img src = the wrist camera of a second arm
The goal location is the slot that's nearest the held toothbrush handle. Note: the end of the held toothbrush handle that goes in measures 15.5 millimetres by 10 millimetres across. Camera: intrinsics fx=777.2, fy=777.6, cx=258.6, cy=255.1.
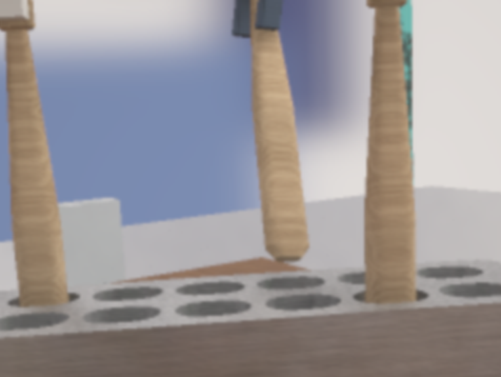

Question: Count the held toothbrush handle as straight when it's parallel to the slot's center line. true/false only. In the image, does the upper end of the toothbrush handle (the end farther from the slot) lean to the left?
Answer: true

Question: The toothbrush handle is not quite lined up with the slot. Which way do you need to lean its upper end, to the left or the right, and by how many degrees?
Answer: To the right, 4°

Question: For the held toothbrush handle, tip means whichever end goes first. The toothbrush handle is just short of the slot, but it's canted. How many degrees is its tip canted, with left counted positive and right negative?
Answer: -4°

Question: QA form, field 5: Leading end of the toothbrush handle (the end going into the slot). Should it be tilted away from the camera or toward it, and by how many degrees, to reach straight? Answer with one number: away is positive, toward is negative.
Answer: 32°

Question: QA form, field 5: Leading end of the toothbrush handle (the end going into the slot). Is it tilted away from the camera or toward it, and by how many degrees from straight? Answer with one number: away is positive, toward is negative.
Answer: -32°
